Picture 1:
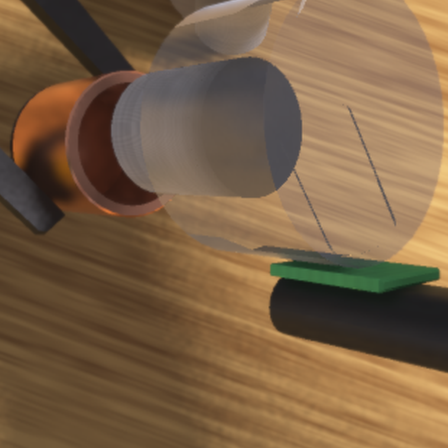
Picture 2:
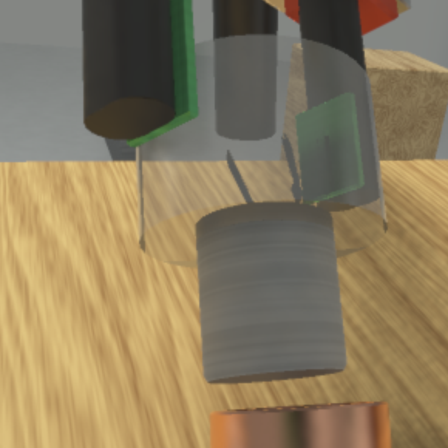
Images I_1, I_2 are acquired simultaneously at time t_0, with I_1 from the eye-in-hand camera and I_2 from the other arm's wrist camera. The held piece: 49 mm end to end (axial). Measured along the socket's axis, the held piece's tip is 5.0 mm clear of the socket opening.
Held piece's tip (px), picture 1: (161, 133)
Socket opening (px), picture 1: (134, 144)
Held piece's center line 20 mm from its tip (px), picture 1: (230, 129)
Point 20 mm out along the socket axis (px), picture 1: (195, 140)
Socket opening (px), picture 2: (299, 406)
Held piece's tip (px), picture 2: (276, 376)
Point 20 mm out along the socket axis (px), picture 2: (293, 285)
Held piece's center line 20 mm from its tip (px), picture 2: (267, 259)
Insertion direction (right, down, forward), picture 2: [0.06, 0.98, -0.18]
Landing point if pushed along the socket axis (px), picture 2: (277, 407)
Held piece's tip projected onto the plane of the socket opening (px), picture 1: (146, 134)
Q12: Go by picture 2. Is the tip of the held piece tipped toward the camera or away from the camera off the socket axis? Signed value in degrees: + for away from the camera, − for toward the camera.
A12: -2
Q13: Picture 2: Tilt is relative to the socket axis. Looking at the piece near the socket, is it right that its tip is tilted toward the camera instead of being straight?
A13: Yes
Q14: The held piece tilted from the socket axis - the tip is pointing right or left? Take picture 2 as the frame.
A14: Right
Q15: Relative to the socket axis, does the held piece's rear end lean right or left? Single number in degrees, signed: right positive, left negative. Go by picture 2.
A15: -2
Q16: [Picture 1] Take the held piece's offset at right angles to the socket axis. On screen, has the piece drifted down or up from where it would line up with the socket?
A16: Up
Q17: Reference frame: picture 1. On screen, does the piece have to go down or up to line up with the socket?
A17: Down
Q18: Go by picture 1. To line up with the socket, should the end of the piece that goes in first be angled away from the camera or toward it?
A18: away
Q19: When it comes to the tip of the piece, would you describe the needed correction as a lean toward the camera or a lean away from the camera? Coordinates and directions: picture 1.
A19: Away
